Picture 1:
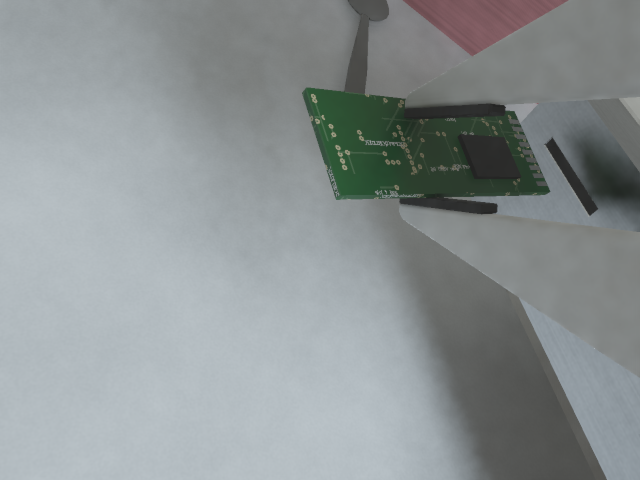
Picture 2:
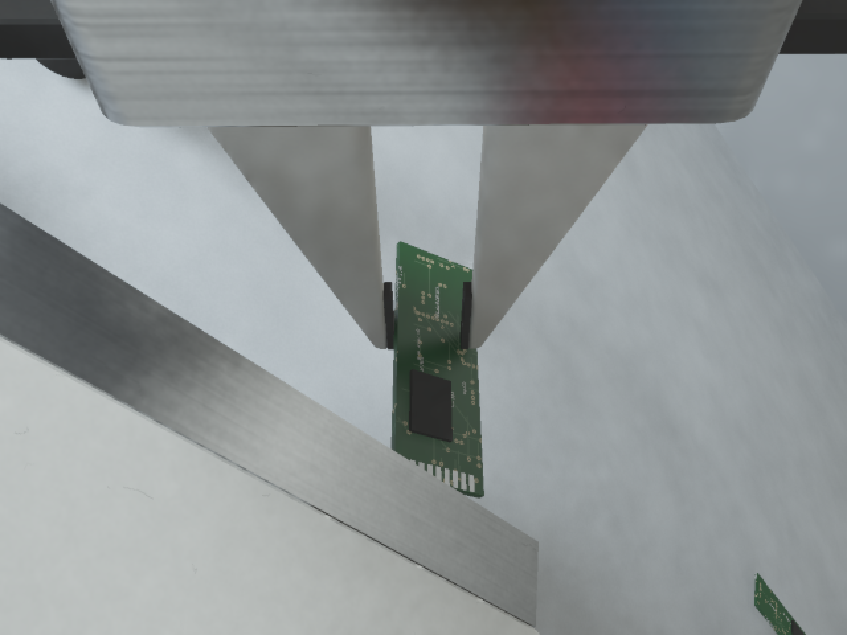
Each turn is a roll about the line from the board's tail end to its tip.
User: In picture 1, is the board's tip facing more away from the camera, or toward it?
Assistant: away
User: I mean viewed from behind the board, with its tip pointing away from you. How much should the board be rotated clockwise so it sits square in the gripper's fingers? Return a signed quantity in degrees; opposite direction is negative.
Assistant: 32
